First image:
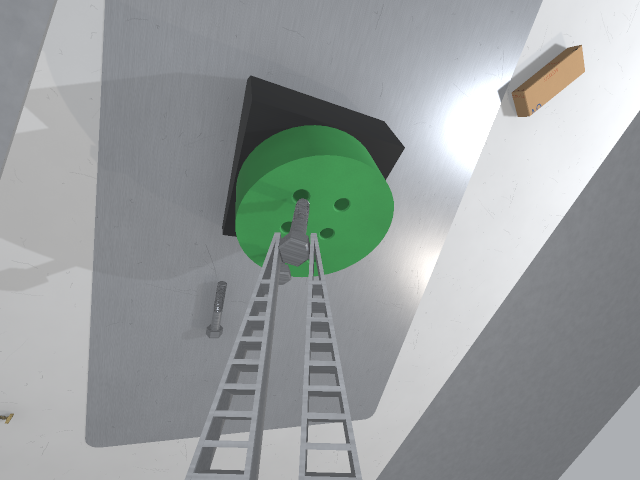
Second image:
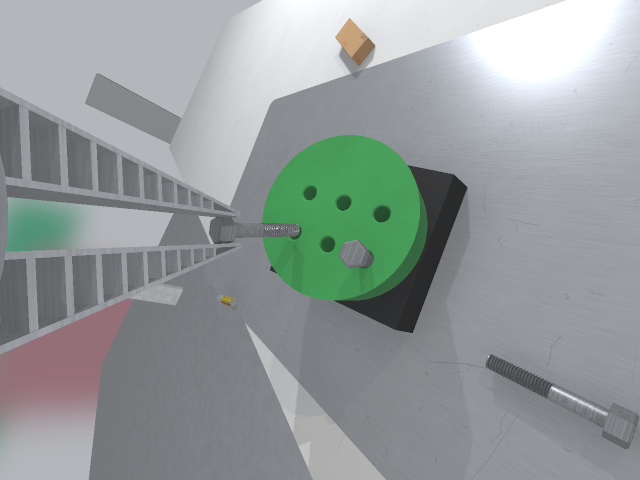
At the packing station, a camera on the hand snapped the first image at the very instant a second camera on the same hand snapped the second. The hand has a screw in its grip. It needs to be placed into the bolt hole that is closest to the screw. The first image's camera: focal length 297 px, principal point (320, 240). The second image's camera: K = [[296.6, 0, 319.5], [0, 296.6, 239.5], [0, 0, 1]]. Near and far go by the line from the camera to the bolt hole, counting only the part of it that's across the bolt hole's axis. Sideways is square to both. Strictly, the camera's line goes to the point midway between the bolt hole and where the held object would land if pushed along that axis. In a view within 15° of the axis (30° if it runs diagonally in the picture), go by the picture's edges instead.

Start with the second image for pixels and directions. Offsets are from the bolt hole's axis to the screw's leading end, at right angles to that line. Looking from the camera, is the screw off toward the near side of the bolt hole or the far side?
Near side
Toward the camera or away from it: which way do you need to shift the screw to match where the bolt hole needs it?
Away
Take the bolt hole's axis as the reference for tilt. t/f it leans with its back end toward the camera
false
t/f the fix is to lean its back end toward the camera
true
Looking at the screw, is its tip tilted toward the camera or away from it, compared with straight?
toward
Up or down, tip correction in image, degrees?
Down 17°
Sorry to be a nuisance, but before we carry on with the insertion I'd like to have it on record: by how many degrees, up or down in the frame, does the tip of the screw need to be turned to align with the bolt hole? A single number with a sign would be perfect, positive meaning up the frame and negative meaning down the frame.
-17°
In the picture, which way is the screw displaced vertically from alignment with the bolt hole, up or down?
Up
